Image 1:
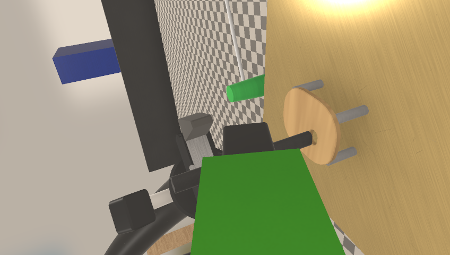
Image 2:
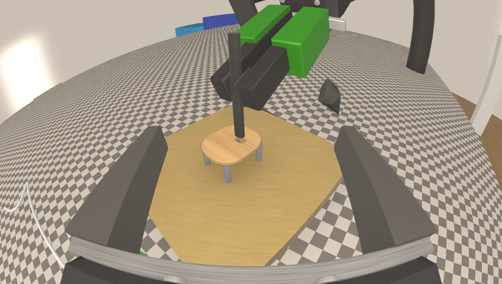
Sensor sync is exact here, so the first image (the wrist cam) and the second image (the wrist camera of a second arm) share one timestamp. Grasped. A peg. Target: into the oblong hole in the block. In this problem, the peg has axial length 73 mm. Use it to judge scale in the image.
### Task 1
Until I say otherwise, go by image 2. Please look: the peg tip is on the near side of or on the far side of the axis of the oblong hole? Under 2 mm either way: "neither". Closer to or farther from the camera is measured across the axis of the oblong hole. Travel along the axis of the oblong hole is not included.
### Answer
neither

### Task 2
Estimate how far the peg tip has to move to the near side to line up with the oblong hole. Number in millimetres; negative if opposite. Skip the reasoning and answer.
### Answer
1.2
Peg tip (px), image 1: (309, 138)
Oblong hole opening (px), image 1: (312, 137)
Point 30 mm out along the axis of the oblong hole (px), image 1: (263, 154)
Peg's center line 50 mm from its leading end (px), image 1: (221, 168)
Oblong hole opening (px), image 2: (240, 139)
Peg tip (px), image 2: (239, 135)
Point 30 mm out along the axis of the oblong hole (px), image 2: (238, 103)
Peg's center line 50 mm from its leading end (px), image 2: (235, 70)
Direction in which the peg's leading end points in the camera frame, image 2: [0.02, 0.78, 0.62]
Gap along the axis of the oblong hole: 2.8 mm
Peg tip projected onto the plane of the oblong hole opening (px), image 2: (240, 138)
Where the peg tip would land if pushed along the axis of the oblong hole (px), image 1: (313, 136)
